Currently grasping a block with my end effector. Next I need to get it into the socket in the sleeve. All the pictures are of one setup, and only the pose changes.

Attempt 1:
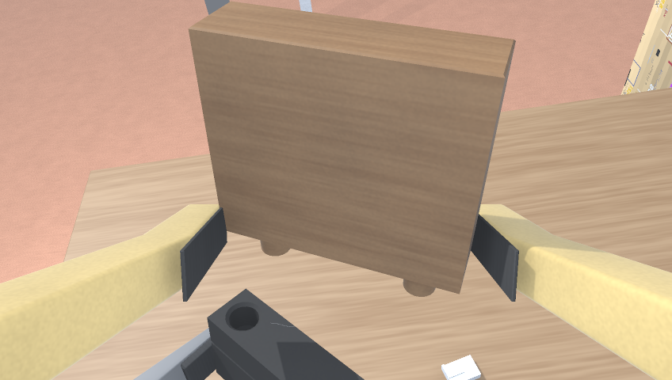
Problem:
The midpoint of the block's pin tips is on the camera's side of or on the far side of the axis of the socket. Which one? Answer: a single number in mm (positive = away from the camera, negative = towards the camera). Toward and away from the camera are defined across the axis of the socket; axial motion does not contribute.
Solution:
15.5
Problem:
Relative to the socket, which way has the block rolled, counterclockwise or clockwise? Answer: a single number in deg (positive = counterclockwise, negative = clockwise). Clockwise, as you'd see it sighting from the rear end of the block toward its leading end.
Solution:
20
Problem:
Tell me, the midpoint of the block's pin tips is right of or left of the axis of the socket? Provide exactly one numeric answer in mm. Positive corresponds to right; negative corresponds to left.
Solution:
12.3
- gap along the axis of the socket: 19.1 mm

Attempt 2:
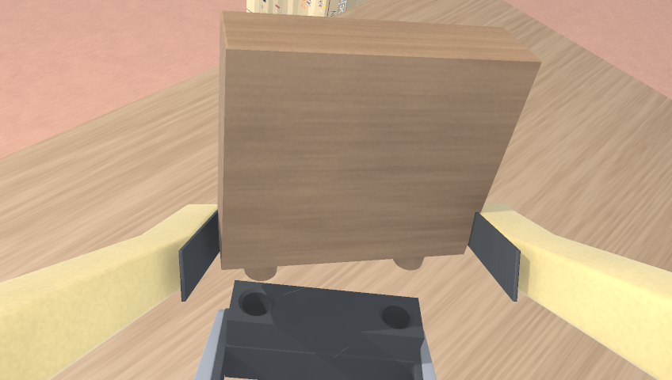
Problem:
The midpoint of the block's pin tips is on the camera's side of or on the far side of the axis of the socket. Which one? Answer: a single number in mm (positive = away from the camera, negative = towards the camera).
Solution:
0.0
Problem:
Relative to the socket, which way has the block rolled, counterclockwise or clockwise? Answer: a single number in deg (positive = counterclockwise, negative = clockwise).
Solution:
13
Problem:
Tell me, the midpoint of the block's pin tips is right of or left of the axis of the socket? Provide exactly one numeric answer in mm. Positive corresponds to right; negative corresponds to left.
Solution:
0.0
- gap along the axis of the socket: 17.5 mm

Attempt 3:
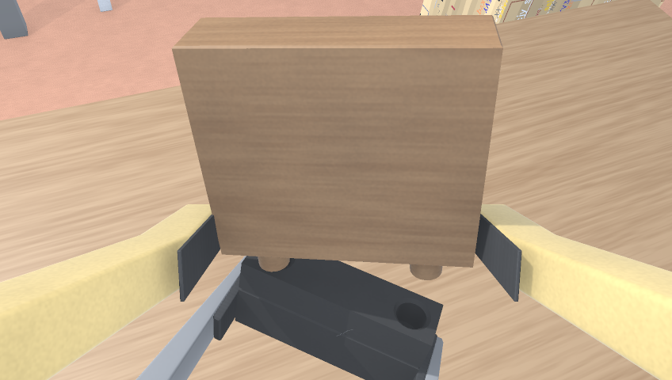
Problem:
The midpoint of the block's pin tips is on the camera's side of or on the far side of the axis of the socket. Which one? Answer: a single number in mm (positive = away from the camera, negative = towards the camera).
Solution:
0.0
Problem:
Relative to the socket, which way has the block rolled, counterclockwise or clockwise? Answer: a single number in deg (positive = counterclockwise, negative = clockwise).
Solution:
13
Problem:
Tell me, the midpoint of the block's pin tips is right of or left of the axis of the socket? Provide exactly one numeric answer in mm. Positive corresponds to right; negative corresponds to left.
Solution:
0.0
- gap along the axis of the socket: 7.5 mm

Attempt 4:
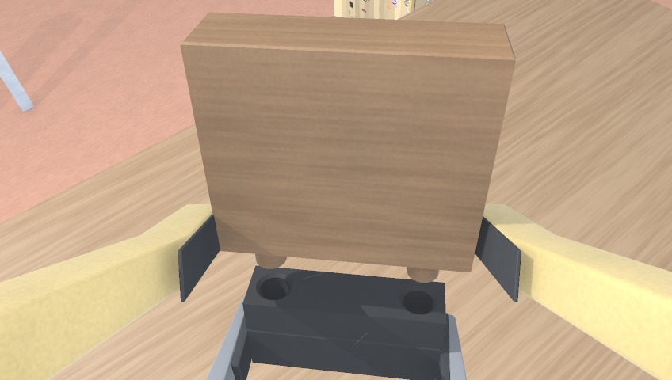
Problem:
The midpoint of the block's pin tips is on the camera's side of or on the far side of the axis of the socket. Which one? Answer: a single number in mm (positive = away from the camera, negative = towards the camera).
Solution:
0.0
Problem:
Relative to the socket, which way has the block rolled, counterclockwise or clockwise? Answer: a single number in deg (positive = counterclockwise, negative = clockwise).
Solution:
0
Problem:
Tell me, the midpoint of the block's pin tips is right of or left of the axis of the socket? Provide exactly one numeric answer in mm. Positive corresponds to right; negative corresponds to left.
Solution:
0.0
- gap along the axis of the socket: 10.7 mm

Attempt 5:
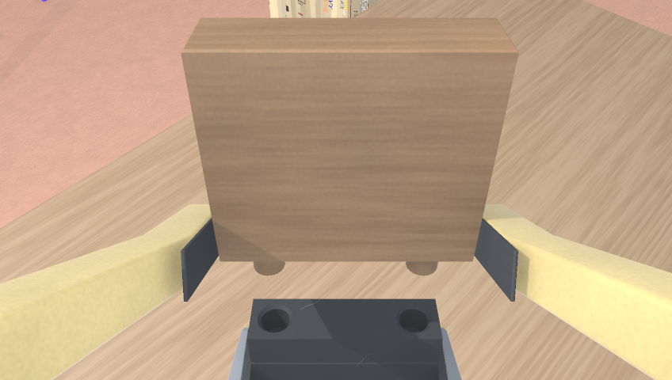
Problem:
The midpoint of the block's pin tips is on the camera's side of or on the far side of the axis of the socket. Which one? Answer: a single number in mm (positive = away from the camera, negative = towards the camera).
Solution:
0.0
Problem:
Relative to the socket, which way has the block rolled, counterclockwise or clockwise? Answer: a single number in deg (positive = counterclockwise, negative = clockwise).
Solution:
0
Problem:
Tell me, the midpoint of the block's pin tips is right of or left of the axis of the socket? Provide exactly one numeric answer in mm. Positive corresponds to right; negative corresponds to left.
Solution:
0.0
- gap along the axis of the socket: 21.7 mm

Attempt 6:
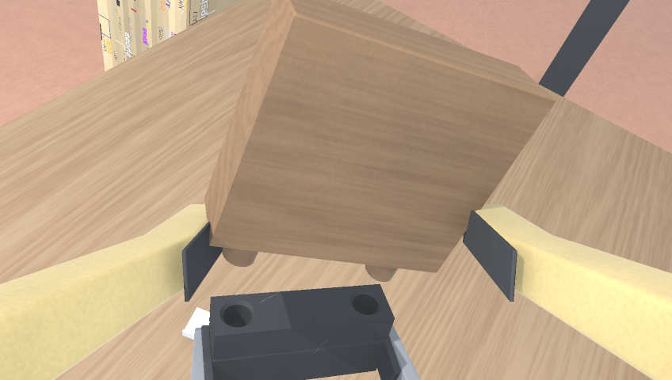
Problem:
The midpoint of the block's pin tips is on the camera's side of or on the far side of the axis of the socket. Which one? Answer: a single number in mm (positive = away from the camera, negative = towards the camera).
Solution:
-8.7
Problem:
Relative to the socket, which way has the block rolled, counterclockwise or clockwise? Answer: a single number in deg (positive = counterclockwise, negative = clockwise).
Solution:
0
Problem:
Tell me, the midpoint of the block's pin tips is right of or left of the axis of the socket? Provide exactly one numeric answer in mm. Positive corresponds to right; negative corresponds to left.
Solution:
-0.3
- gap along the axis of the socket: 26.5 mm

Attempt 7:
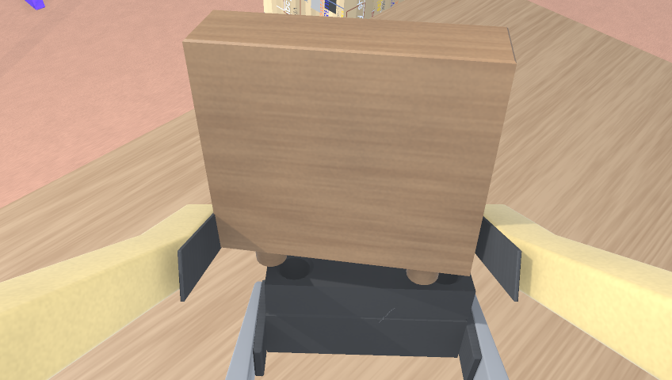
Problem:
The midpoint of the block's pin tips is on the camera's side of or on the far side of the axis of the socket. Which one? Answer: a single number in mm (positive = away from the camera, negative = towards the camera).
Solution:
-1.8
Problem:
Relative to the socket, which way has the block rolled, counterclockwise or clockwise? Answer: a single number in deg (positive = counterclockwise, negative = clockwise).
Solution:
-9
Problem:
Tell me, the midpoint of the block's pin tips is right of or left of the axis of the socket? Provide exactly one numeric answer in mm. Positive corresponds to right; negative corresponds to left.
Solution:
-6.3
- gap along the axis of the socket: 1.7 mm

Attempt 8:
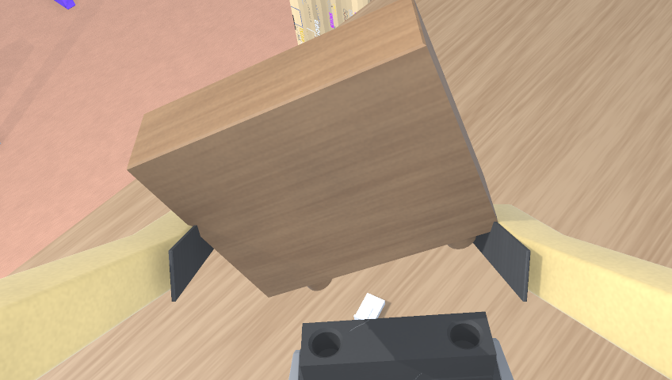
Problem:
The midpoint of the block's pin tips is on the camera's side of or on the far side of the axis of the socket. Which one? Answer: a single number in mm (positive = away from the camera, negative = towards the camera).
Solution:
6.9
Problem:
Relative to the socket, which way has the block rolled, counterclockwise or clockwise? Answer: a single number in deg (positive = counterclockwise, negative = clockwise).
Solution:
0
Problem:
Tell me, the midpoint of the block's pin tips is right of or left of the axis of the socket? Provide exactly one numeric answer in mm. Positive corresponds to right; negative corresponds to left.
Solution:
-0.6
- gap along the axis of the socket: 26.4 mm
